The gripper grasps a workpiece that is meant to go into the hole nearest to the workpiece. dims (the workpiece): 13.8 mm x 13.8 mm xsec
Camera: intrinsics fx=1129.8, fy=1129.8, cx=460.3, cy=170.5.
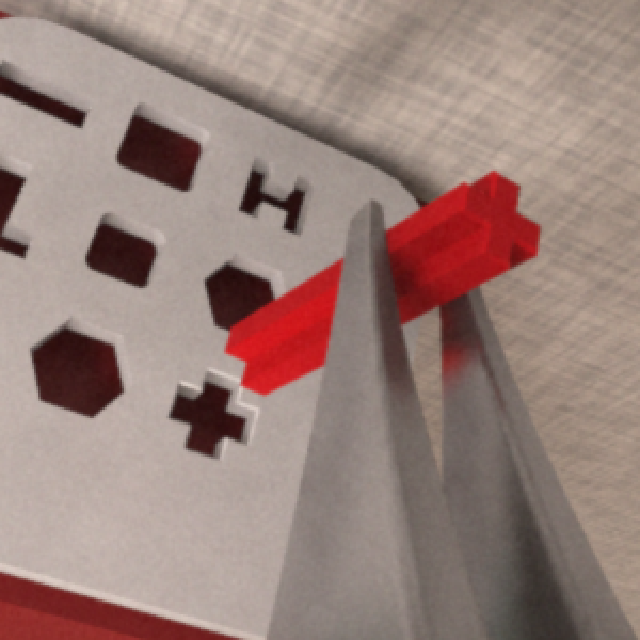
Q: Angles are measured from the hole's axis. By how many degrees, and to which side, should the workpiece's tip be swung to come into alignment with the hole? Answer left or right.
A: 8 degrees, right
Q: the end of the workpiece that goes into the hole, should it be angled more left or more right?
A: right
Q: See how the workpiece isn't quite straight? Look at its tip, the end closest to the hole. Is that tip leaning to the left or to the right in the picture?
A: Left
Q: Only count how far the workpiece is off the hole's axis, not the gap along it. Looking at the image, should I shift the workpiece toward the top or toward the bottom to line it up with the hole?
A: Shift it toward the bottom of the image.
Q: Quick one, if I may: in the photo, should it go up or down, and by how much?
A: Down, 3 mm
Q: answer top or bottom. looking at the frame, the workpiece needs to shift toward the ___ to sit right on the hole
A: bottom
